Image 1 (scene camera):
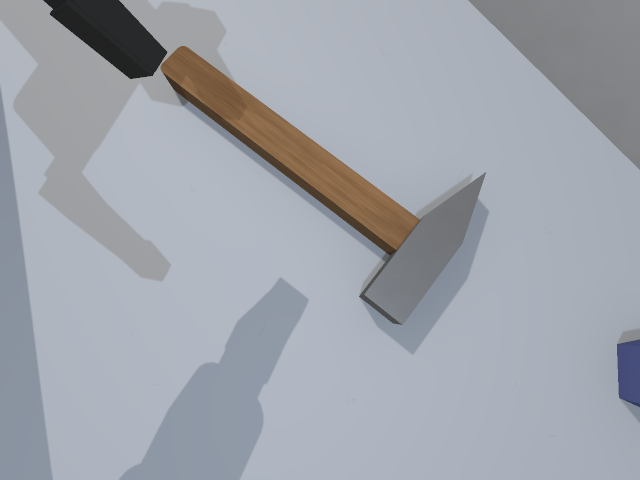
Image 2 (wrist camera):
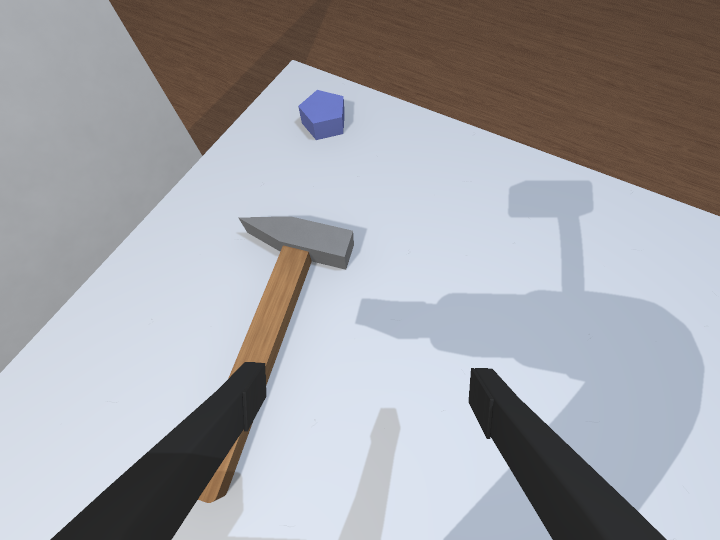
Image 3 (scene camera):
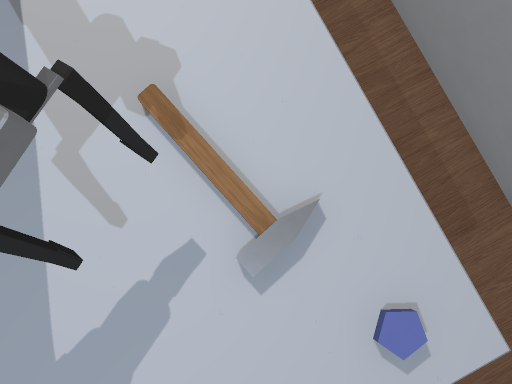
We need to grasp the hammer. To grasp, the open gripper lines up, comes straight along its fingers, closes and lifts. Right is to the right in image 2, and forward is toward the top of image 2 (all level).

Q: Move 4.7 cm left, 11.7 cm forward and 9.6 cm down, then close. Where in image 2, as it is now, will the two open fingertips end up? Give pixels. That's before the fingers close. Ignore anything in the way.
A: (255, 253) and (366, 255)

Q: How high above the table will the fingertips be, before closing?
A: 1.3 cm

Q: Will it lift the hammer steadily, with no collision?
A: Yes
